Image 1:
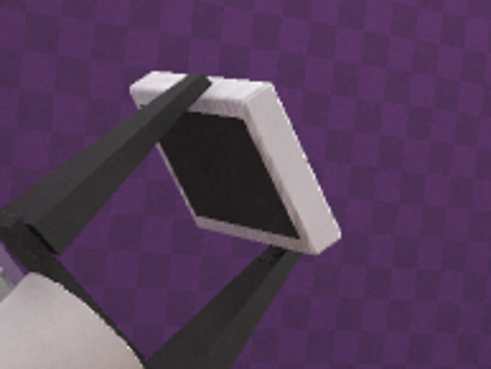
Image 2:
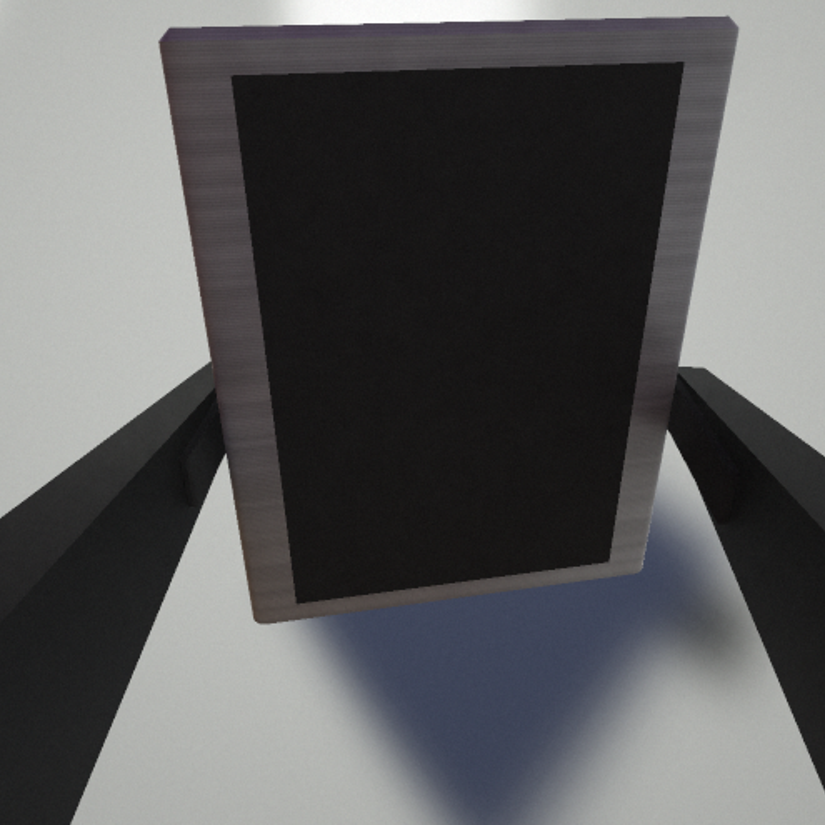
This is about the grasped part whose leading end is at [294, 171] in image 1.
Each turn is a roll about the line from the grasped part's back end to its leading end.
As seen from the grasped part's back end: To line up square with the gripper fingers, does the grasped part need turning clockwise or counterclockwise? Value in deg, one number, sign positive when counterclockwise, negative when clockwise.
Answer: -12.1
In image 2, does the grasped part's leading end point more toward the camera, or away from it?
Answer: Away
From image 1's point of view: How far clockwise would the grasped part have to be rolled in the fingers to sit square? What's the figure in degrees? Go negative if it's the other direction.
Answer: -12.1
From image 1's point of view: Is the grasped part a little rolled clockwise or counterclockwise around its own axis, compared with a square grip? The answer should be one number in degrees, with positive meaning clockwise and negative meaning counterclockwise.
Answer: 12.1
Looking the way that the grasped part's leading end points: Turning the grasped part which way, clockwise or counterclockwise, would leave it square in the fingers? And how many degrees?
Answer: Clockwise, 12.1 deg
